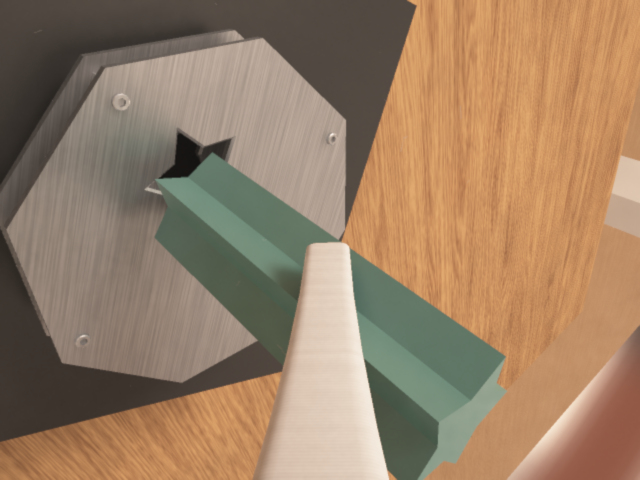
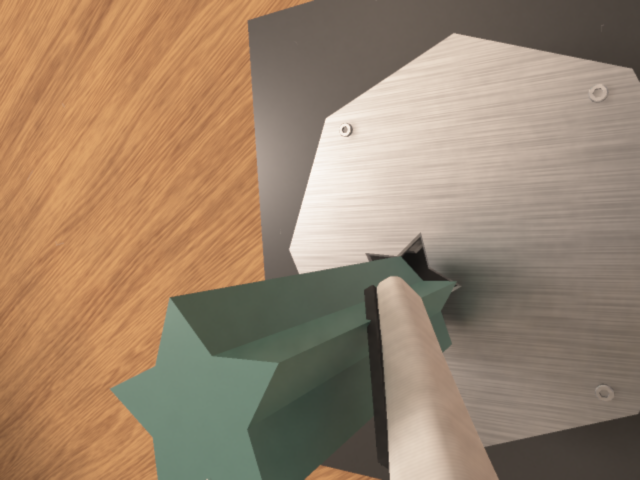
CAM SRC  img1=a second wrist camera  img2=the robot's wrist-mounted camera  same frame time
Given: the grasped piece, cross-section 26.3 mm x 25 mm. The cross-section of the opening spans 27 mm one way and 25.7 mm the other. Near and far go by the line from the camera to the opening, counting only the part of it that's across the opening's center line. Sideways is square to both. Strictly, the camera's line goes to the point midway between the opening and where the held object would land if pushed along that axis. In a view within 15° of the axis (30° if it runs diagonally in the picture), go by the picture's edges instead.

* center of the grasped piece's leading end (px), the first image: (194, 201)
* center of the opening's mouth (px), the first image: (198, 176)
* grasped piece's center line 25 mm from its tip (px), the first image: (249, 247)
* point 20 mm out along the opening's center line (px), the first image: (237, 202)
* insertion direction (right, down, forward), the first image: [-0.64, -0.42, 0.64]
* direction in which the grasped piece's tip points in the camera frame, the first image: [-0.66, -0.48, 0.59]
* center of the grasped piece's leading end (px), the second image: (412, 306)
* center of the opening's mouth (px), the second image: (406, 284)
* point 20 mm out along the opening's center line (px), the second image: (377, 297)
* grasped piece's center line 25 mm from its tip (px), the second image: (378, 323)
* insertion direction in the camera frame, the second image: [0.51, -0.09, 0.86]
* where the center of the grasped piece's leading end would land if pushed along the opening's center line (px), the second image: (422, 301)
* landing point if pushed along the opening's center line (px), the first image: (180, 190)
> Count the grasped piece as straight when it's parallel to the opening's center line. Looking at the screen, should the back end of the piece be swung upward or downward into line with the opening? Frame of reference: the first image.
upward
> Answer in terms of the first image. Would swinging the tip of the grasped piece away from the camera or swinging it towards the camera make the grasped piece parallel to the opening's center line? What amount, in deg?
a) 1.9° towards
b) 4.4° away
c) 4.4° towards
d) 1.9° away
b
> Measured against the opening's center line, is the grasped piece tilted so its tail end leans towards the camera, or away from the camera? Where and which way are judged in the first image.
away
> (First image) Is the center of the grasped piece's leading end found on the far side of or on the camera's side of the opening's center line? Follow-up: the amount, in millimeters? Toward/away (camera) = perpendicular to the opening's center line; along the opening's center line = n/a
1.9 mm to the camera's side
